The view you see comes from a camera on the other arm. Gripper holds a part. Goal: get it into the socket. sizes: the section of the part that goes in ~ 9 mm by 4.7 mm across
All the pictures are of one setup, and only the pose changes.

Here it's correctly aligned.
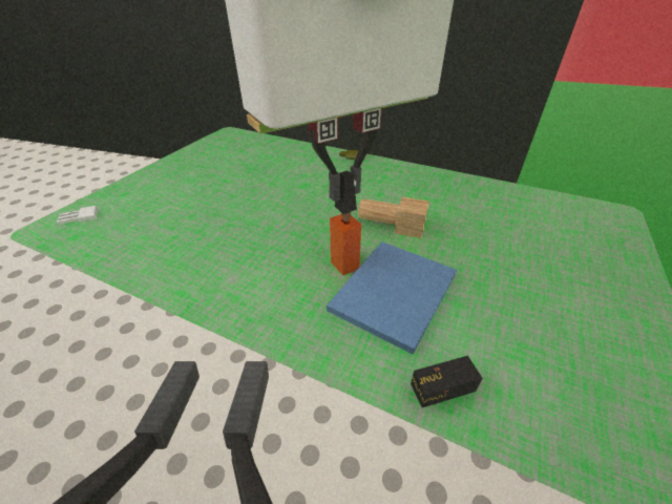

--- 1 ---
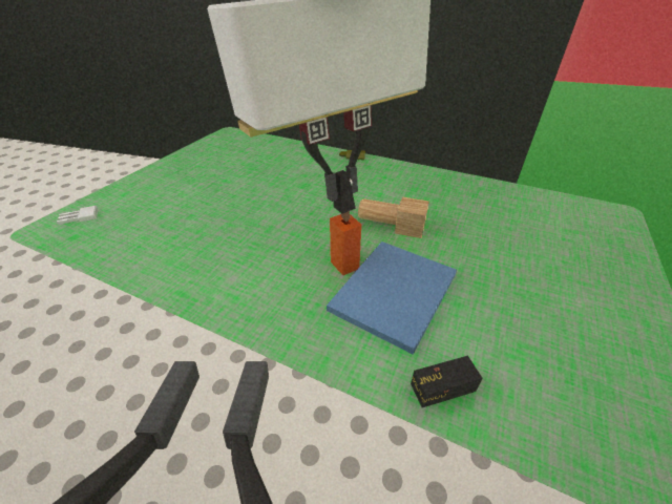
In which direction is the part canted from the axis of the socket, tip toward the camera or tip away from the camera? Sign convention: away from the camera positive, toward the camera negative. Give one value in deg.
-2
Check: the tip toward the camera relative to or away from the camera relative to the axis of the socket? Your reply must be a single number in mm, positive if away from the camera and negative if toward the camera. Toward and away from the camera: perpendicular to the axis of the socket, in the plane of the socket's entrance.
1.5
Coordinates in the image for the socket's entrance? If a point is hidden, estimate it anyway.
(345, 221)
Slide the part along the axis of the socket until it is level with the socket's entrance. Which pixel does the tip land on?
(345, 220)

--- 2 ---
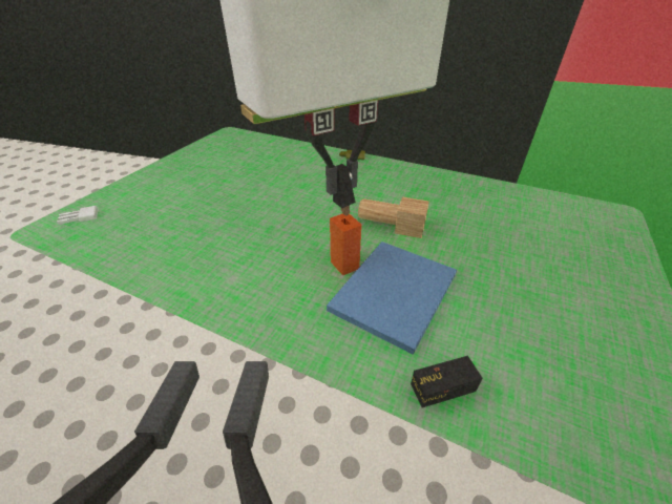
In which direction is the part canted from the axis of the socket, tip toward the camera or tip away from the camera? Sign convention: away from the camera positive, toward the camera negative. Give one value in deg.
0
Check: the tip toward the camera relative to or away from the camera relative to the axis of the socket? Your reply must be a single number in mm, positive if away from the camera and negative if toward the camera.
0.2
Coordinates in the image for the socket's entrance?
(345, 221)
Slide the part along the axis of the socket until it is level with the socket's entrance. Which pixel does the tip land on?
(345, 221)

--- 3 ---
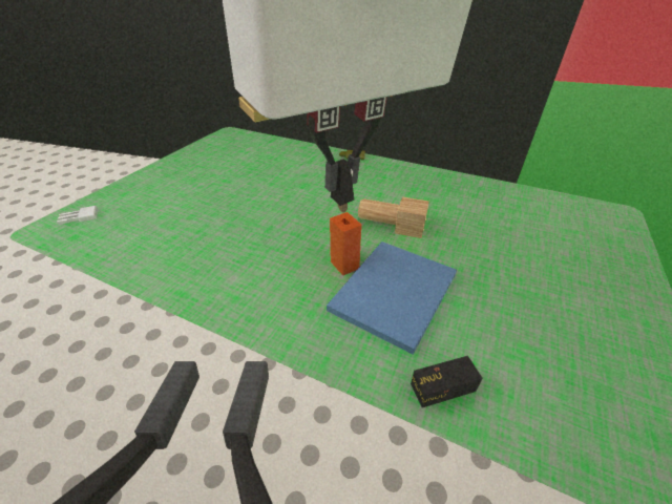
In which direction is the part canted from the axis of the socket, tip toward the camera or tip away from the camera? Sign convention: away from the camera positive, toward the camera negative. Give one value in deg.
5
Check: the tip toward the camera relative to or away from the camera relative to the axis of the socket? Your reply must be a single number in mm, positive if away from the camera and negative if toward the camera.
-8.6
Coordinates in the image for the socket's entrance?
(345, 221)
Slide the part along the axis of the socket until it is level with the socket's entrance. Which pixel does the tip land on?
(342, 227)

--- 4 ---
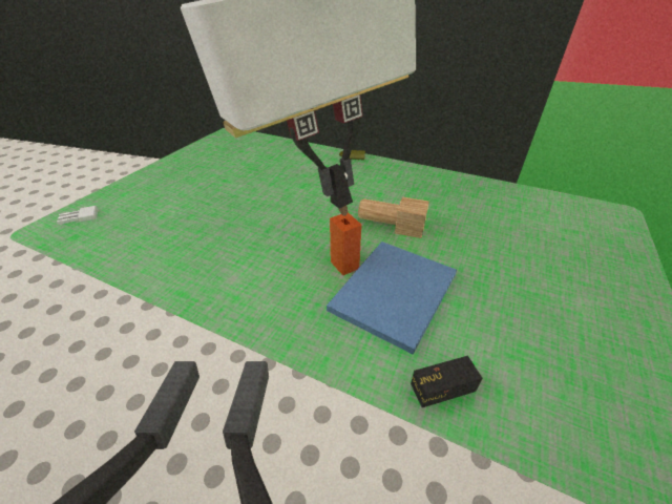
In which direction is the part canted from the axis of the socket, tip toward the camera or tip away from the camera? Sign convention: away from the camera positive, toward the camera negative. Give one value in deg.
0
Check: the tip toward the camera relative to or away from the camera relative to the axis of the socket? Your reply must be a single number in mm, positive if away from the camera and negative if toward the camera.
-0.8
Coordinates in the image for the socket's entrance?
(345, 221)
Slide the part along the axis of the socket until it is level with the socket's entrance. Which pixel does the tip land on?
(343, 222)

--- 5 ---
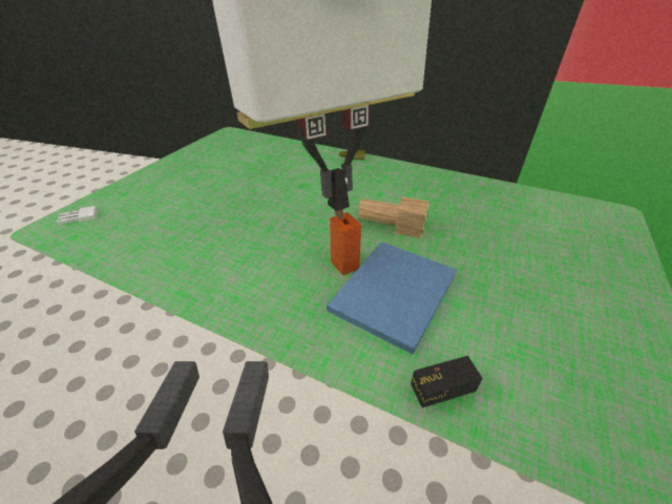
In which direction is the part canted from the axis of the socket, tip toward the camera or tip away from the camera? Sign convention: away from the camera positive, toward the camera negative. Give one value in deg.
-3
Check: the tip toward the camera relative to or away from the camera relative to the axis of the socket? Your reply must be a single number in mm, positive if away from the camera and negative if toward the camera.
4.6
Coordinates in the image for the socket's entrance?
(345, 221)
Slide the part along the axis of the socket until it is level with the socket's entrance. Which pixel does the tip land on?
(339, 218)

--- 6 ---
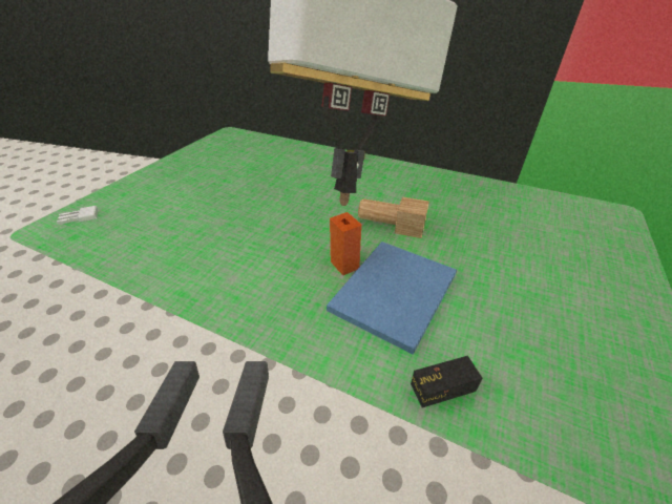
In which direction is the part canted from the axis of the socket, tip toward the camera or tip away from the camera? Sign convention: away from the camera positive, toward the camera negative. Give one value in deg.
-18
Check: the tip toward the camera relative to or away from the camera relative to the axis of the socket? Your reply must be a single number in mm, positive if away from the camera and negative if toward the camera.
6.7
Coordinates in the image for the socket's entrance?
(345, 221)
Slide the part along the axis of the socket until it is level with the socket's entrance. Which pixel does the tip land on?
(343, 217)

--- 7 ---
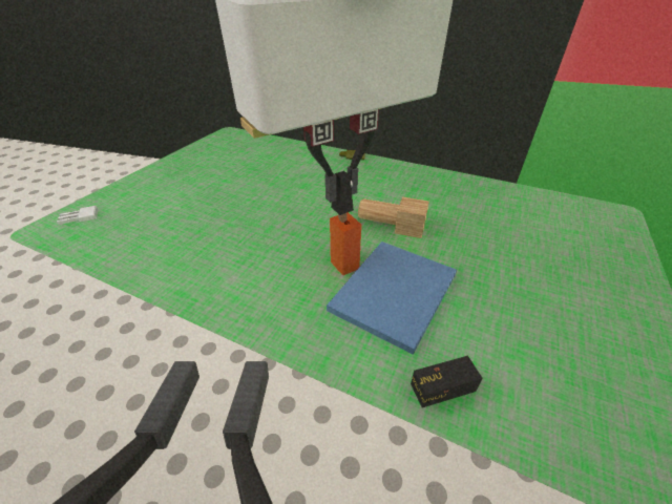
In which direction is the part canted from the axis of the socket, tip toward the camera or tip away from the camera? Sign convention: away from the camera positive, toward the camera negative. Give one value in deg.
0
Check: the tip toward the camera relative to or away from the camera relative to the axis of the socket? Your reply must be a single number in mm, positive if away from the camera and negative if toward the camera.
-3.1
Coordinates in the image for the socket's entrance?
(345, 221)
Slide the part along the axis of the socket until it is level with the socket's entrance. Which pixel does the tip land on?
(342, 223)
